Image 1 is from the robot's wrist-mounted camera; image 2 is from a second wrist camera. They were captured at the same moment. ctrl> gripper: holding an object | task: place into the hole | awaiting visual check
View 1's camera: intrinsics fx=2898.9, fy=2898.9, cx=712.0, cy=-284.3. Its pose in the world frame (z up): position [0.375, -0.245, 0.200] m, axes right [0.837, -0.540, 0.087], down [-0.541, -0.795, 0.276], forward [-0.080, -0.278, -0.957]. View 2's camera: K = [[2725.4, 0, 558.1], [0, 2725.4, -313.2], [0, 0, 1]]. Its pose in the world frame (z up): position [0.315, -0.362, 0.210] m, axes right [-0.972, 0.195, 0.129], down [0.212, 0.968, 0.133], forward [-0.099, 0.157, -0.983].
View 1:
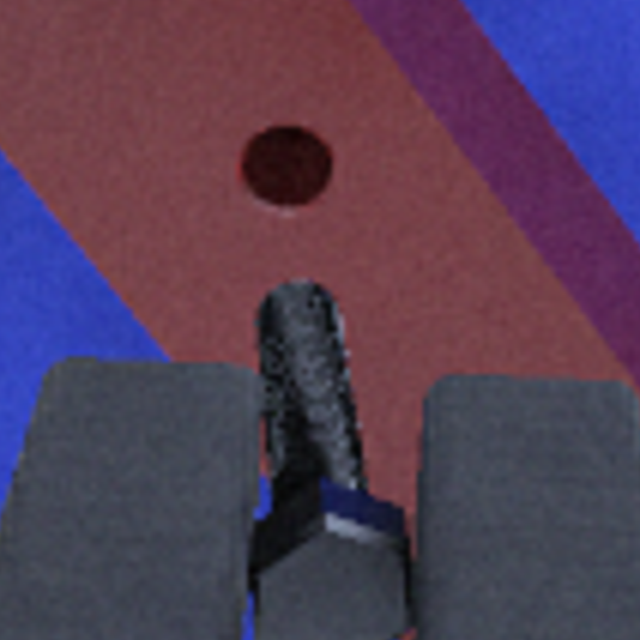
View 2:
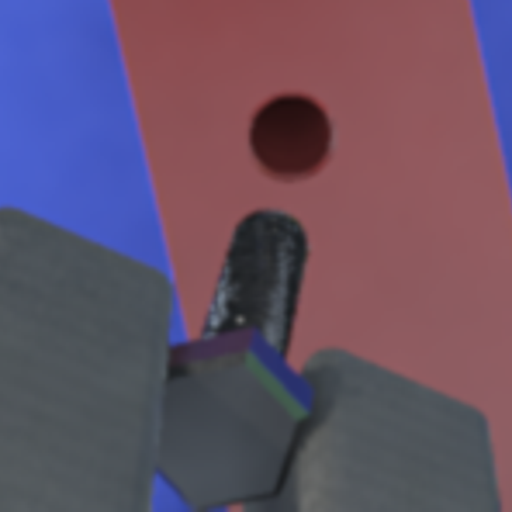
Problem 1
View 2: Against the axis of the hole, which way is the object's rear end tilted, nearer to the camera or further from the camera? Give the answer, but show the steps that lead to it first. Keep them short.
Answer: Leading end at (270, 245)
30 mm back along its center line: (220, 434)
If it were straight, that would be at (285, 444)
The difference has a component of 15.8 px nearer to the camera
At about 18.88 px/mm, that's 15.8 / 18.88 = 0.8 mm
Its rear end leans asin(0.8 / 30) = 2° that way, so its leading end points further from the camera
Final answer: Nearer

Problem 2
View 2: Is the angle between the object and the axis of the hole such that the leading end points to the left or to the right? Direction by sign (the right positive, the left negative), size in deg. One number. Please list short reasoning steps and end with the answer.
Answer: Leading end at (270, 245)
30 mm back along its center line: (220, 434)
If it were straight, that would be at (285, 444)
The difference has a component of 63.0 px to the left
At about 20.03 px/mm, that's 63.0 / 20.03 = 3.1 mm
Its rear end leans asin(3.1 / 30) = 6° that way, so its leading end points to the right
Final answer: 6

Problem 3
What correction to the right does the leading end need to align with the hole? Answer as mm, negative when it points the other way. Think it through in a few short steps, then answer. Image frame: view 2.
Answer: Leading end at (270, 245), hole at (290, 137)
Gap along the axis ≈ 21.9 mm
Pushed straight in, it lands at (262, 139)
Its miss has a component of 28.7 px to the left
Scale that way ≈ 14.55 px/mm
Offset = 28.7 / 14.55 = 2.0 mm
Final answer: 2.0

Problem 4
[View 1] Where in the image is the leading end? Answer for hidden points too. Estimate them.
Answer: (297, 317)

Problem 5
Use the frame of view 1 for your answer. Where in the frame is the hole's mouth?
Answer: (287, 169)

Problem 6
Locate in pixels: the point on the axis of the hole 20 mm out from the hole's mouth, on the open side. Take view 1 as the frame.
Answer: (268, 316)

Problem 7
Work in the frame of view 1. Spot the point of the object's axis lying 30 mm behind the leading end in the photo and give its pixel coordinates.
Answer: (333, 600)

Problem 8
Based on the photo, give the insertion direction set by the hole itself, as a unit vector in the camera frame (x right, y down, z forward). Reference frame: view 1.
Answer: [-0.09, -0.28, 0.96]

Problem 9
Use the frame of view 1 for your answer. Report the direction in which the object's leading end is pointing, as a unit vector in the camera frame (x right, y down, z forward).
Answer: [-0.19, -0.25, 0.95]

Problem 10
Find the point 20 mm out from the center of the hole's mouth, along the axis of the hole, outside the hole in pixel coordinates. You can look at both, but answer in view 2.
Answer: (301, 232)

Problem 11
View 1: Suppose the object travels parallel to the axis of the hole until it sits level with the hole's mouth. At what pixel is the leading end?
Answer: (314, 156)

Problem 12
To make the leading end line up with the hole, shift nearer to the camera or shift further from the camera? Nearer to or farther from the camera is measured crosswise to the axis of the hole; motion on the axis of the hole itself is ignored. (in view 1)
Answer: Further

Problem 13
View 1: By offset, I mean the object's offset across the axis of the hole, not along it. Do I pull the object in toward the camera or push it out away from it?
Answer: Push it out away from the camera, 1.1 mm.
